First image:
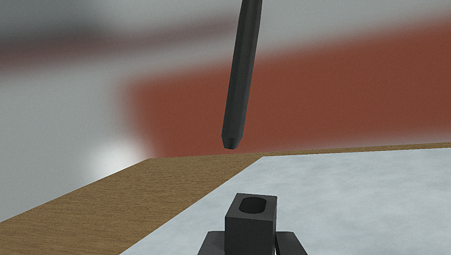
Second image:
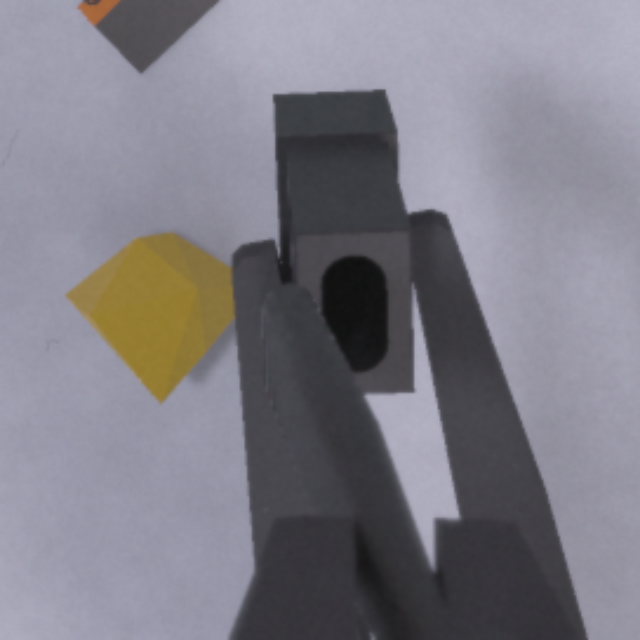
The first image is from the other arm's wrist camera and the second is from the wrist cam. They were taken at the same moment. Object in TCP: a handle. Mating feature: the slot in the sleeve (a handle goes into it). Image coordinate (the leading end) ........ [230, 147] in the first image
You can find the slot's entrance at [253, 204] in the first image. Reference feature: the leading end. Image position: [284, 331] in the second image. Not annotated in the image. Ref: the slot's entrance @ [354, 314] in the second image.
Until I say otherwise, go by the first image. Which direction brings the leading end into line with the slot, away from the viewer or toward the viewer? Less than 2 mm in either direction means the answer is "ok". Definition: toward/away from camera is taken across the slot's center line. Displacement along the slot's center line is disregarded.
toward
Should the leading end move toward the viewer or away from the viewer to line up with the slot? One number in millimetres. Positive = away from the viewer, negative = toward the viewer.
-6.8
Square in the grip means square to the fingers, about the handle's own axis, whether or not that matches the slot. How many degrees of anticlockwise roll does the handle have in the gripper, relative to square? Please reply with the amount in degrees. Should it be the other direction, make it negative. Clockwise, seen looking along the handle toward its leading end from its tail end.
1
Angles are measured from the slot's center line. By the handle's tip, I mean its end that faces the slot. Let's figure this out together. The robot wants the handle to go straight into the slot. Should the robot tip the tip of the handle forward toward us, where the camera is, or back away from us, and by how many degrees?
Back away from us, 5 degrees.
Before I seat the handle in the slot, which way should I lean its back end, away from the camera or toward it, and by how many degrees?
Toward the camera, by 5 degrees.
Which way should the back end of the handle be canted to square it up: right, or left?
It should be canted left.
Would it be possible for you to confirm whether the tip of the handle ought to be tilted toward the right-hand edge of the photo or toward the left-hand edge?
It ought to be tilted toward the right-hand edge.
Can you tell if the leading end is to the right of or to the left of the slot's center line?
left
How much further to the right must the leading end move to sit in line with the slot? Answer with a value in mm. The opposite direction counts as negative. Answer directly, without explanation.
7.9
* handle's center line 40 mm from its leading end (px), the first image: [248, 28]
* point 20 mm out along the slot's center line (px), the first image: [254, 144]
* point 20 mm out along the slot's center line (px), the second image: [366, 384]
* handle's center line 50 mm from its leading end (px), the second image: [364, 512]
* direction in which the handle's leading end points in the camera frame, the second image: [-0.10, -0.15, 0.98]
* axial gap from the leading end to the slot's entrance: 17.3 mm
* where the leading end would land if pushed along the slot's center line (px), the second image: [281, 274]
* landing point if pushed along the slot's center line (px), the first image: [229, 196]
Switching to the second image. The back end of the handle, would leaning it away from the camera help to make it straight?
Yes
